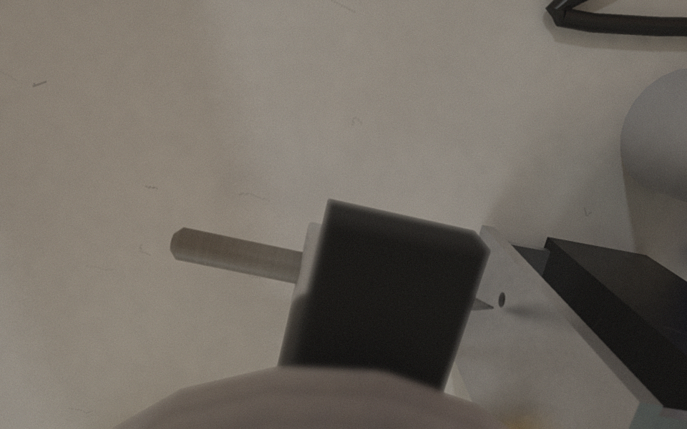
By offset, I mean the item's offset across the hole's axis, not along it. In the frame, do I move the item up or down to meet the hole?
up

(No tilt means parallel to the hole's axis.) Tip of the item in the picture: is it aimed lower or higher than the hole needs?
lower

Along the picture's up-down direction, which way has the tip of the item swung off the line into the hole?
Downward

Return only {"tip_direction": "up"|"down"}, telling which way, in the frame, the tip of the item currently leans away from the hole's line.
{"tip_direction": "down"}

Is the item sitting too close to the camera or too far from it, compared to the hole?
Too far

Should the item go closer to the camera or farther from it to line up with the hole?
Closer

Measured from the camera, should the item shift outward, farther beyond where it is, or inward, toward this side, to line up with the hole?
Inward
